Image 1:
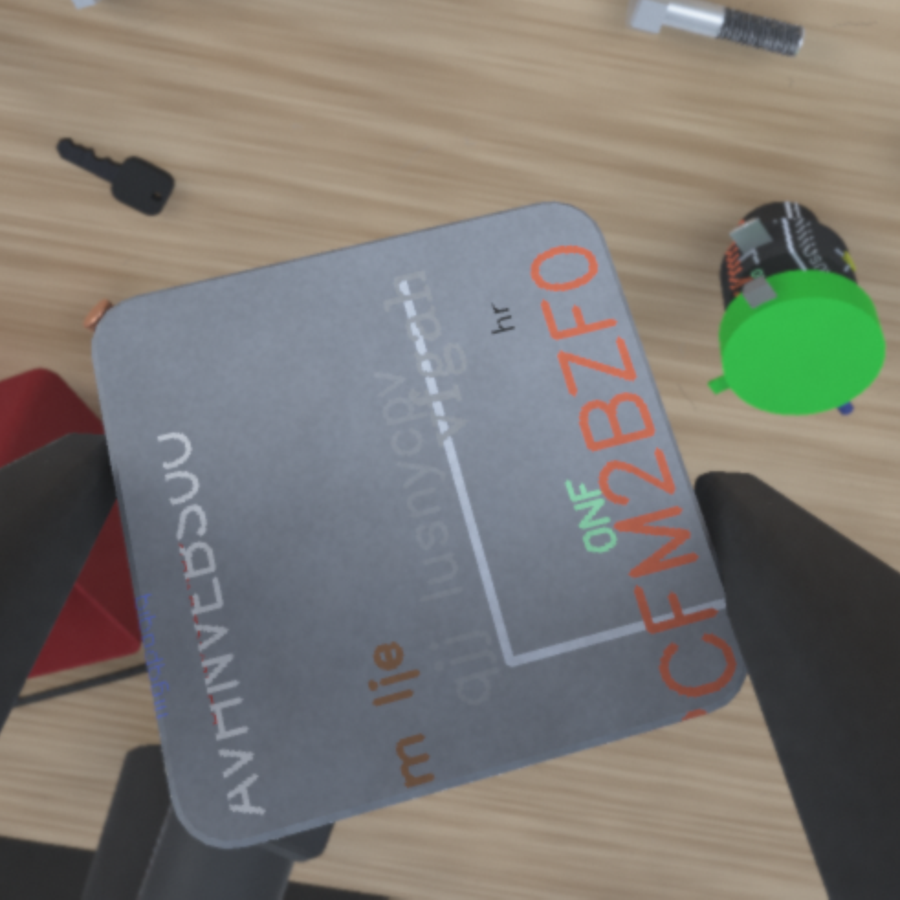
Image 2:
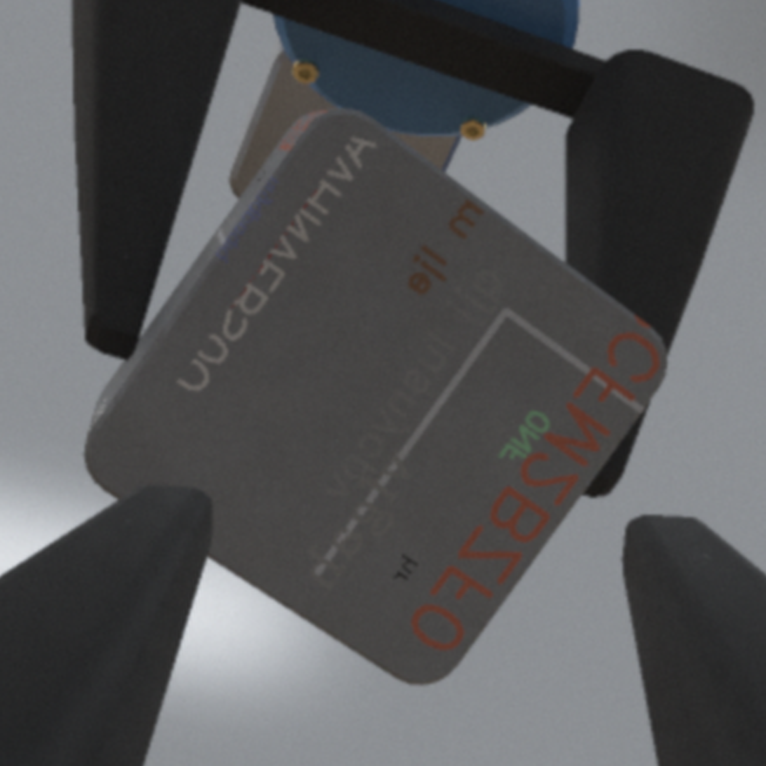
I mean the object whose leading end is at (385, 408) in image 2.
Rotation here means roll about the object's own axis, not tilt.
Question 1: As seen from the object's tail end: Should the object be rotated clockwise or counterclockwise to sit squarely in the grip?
Clockwise
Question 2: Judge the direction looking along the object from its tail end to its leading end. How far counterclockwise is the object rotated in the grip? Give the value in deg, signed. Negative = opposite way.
18
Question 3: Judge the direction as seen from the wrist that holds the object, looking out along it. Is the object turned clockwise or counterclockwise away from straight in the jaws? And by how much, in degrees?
18° counterclockwise
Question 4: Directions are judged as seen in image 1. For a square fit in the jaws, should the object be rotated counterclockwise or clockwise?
Clockwise
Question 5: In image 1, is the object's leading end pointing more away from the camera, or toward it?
Away
